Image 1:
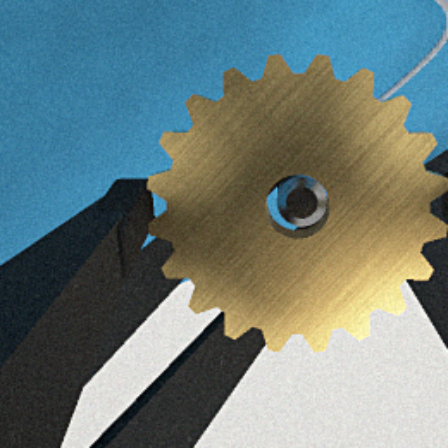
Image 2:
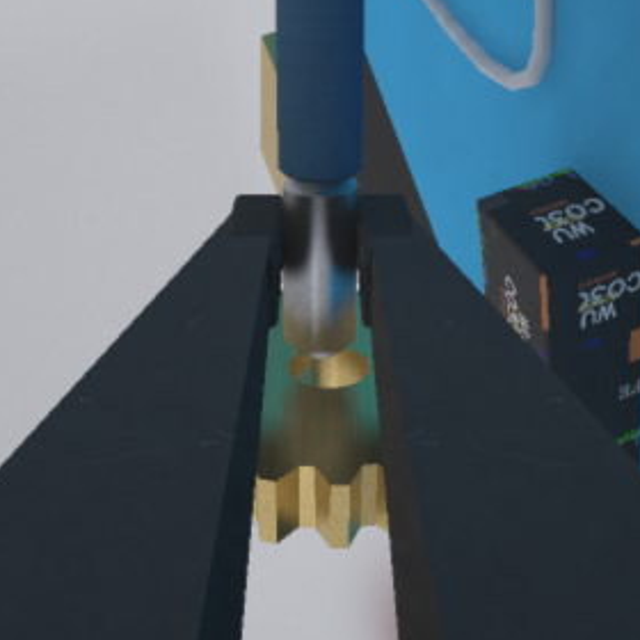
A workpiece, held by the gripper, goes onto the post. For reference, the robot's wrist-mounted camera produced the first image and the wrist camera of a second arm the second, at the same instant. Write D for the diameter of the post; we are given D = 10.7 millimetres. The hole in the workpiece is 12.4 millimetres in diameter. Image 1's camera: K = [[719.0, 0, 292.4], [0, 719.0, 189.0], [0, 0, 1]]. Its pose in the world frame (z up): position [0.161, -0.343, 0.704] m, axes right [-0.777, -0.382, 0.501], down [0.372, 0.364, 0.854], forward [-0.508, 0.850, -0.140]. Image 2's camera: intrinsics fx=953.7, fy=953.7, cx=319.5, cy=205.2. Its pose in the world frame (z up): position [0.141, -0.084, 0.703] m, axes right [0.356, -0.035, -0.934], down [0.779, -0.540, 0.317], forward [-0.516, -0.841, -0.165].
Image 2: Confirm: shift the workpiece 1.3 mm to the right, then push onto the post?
No. That move goes the wrong way. Move the workpiece 1.3 mm to the left. Then guide it straight on.
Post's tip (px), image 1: [301, 202]
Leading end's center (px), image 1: [297, 200]
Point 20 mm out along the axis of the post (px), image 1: [302, 218]
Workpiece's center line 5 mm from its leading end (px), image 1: [297, 203]
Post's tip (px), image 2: [319, 347]
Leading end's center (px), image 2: [328, 365]
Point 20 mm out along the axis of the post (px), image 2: [319, 460]
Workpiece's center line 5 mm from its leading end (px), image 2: [328, 394]
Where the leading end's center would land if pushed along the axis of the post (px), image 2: [328, 346]
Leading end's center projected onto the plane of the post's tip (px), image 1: [297, 198]
